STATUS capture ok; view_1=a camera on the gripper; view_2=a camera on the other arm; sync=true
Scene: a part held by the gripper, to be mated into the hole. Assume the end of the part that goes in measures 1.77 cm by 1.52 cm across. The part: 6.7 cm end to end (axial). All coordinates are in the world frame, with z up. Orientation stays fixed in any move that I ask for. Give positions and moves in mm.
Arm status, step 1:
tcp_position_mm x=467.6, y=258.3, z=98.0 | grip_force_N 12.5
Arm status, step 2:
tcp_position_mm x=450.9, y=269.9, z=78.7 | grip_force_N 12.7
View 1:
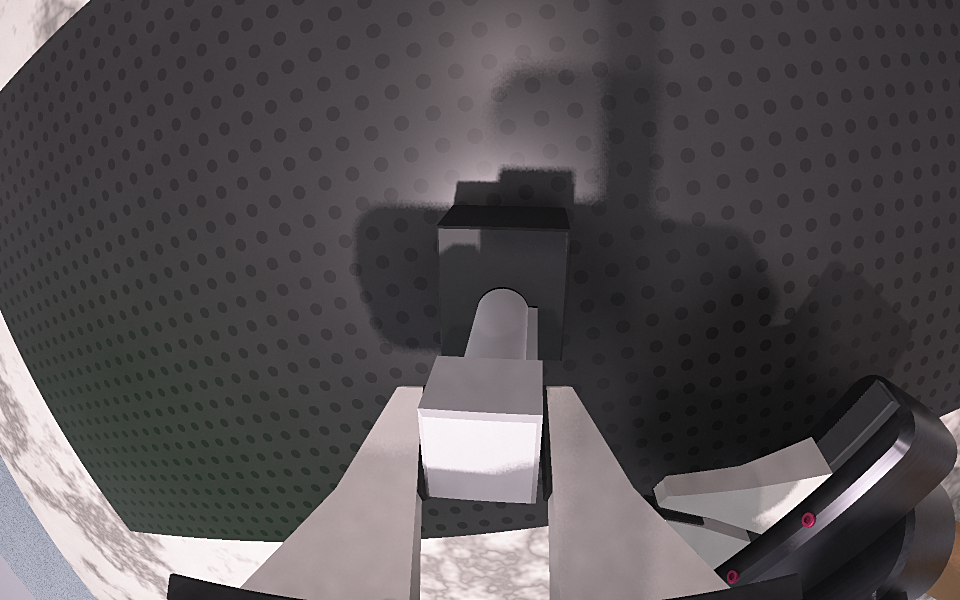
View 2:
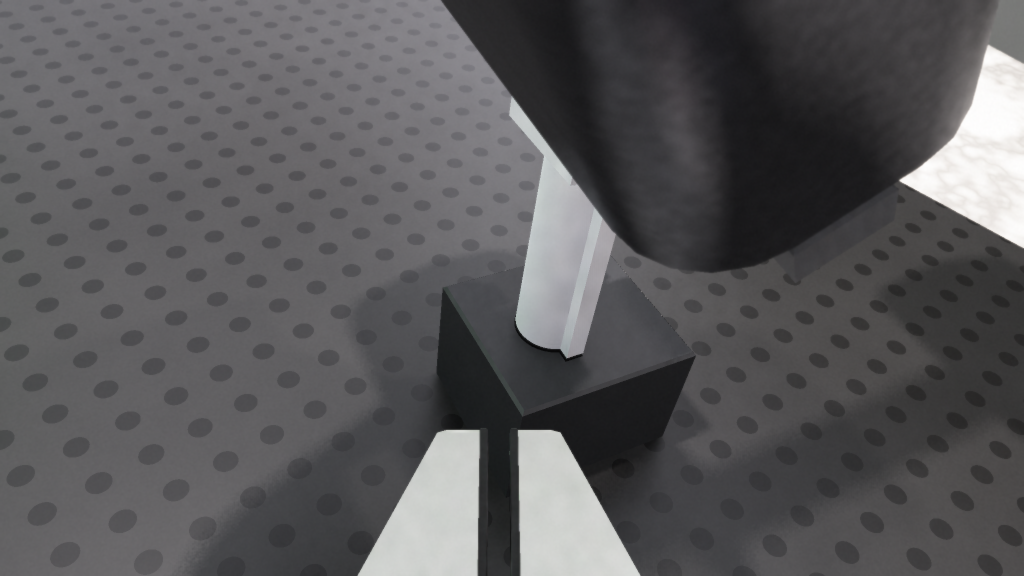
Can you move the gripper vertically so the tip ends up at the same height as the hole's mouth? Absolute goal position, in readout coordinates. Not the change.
x=450.9, y=269.9, z=78.5
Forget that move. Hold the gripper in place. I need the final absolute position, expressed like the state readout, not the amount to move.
x=450.9, y=269.9, z=78.7
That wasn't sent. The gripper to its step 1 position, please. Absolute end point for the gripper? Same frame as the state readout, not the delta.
x=467.6, y=258.3, z=98.0
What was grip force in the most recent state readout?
12.7 N
